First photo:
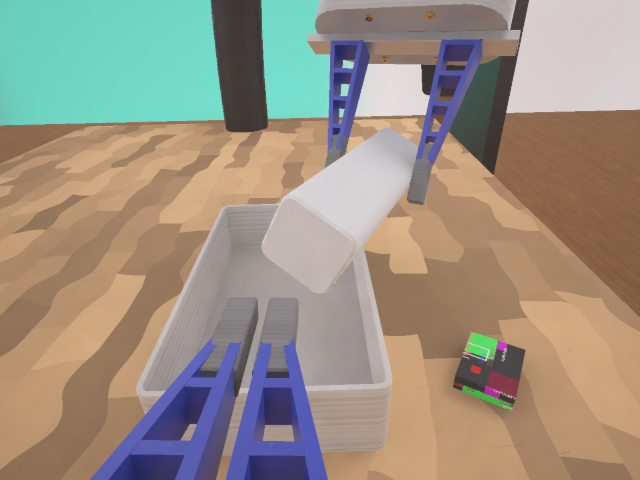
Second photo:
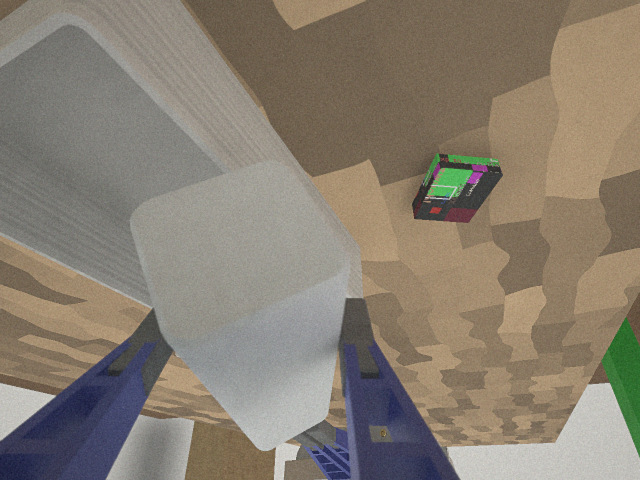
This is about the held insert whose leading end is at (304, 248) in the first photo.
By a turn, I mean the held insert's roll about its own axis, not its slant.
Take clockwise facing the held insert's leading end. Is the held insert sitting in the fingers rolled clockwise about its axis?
yes
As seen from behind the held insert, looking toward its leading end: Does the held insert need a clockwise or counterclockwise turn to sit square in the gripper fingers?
clockwise
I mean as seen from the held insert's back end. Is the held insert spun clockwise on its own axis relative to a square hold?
no
